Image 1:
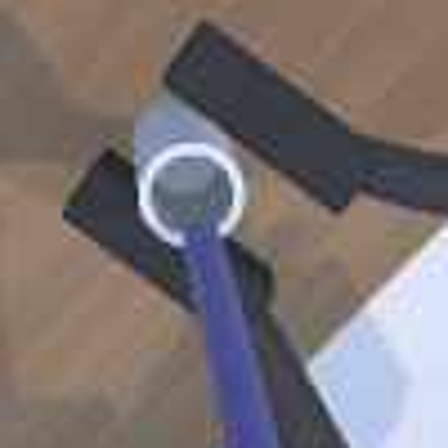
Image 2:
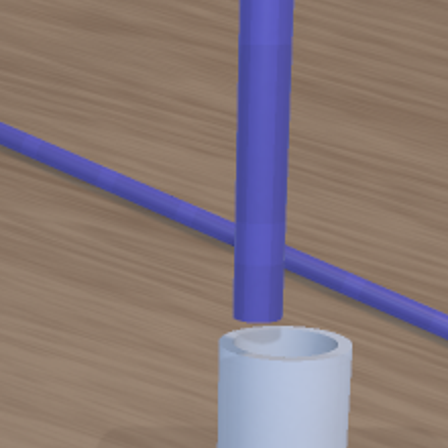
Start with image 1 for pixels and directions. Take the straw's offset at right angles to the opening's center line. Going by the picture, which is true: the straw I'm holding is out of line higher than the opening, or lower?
lower

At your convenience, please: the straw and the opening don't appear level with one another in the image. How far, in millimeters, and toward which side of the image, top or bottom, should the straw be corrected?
Toward the top, 5 mm

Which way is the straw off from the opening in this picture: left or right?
right

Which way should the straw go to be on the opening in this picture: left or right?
left

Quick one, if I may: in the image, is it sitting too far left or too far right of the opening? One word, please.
right
